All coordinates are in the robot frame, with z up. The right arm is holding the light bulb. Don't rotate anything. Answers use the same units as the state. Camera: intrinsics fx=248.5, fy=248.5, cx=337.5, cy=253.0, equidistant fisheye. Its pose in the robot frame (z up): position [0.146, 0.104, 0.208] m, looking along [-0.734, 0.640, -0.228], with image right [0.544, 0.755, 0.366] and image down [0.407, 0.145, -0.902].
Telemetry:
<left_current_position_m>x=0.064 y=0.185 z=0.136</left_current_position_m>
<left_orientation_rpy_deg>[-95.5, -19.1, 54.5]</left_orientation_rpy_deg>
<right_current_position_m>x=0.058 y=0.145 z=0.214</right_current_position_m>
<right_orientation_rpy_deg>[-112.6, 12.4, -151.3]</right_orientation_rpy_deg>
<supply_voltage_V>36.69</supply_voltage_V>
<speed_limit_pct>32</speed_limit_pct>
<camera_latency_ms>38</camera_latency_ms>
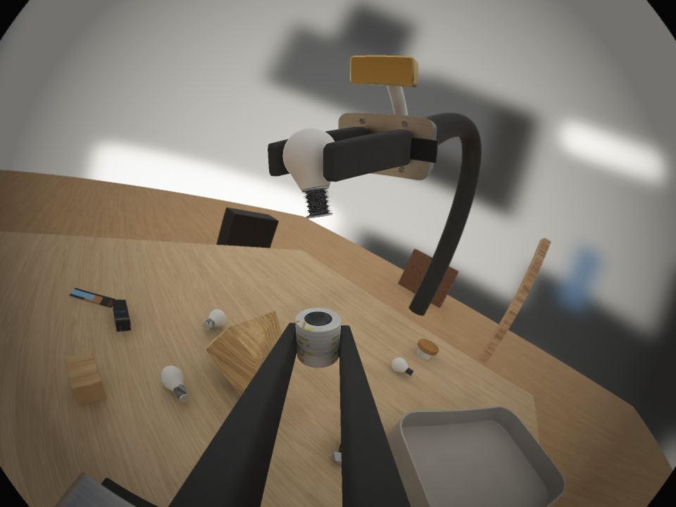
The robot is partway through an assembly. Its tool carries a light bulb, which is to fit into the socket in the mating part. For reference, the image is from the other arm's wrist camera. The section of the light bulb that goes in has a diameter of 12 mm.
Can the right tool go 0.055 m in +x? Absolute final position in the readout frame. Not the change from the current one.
x=0.113 y=0.145 z=0.214
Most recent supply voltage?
36.69 V
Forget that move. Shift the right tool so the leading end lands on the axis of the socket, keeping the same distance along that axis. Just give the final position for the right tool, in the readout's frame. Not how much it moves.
x=0.058 y=0.145 z=0.214
